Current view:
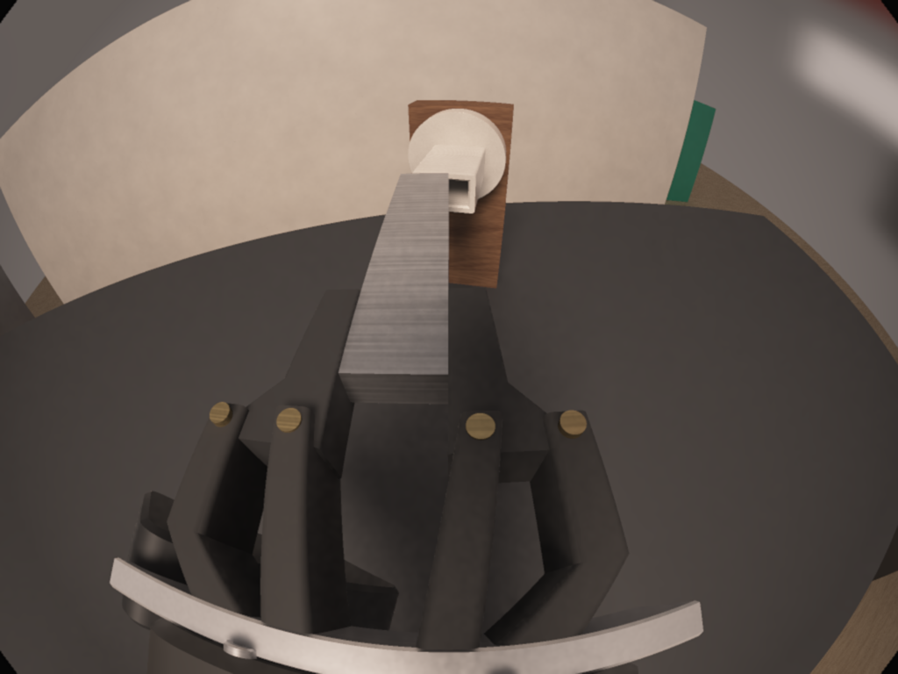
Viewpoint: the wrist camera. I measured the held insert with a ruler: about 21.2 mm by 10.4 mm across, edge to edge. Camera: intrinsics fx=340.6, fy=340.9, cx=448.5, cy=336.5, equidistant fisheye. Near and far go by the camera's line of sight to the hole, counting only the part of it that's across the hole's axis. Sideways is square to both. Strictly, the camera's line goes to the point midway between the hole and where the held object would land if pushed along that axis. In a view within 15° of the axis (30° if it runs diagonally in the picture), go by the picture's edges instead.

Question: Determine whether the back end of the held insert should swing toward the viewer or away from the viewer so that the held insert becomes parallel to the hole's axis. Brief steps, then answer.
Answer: If it were straight, the held insert would be seen about 26° from end-on
It's seen about 21° from end-on
Its back end leans 26 - 21 = 5° toward the viewer, so its leading end points away from the viewer
Answer: away

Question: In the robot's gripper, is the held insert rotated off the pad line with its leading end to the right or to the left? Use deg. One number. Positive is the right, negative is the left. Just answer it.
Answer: 0

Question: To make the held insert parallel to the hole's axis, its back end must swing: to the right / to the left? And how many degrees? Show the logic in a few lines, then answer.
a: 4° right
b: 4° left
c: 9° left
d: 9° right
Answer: Leading end at x=424, y=183
50 mm back along its center line: x=415, y=237
If it were straight, that would be at x=389, y=239
The difference has a component of 22.3 px to the right
At about 3.01 px/mm, that's 22.3 / 3.01 = 7.4 mm
Its back end leans asin(7.4 / 50) = 9° that way, so its leading end points to the left
Answer: c

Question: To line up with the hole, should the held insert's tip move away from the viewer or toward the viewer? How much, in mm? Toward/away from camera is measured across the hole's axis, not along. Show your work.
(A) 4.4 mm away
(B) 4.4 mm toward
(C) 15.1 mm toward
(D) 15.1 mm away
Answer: Leading end at x=424, y=183, hole at x=443, y=192
Gap along the axis ≈ 9.7 mm
Pushed straight in, it lands at x=429, y=176
Its miss has a component of 8.1 px toward the viewer
Scale that way ≈ 1.86 px/mm
Offset = 8.1 / 1.86 = 4.4 mm
Answer: A

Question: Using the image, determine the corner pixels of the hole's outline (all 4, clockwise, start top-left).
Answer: x=418, y=178, x=468, y=181, x=467, y=206, x=419, y=203
